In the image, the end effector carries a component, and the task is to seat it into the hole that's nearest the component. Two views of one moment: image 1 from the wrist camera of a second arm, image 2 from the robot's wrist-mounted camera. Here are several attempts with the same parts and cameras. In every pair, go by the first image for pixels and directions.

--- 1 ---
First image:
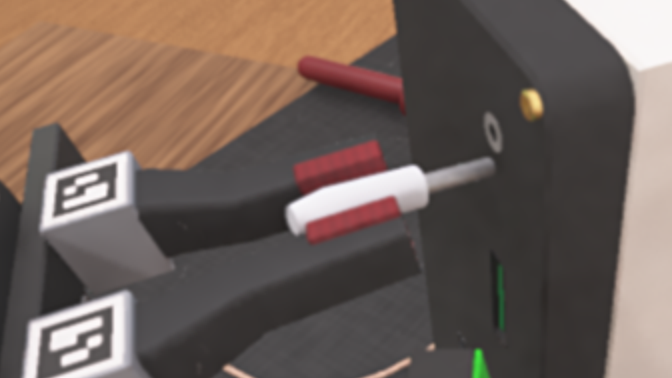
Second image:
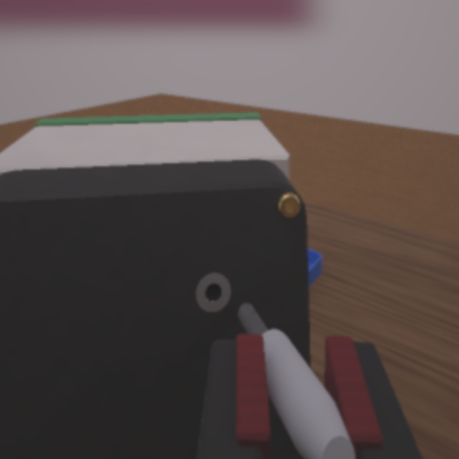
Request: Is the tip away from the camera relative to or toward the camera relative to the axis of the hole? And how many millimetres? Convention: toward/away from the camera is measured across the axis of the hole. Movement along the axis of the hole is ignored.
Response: 4.0 mm toward

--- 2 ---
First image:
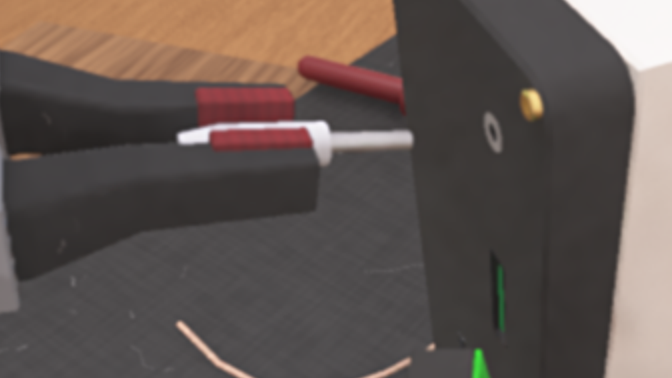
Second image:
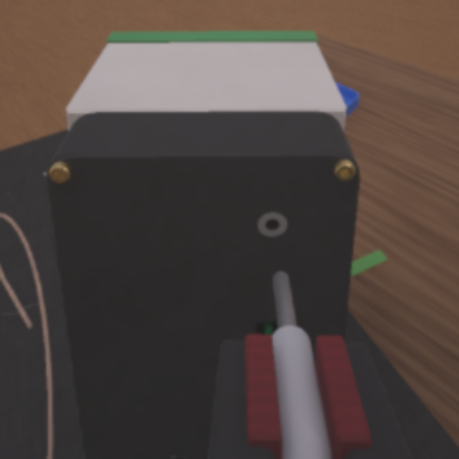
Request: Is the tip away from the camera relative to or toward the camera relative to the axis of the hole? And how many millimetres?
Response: 2.4 mm toward
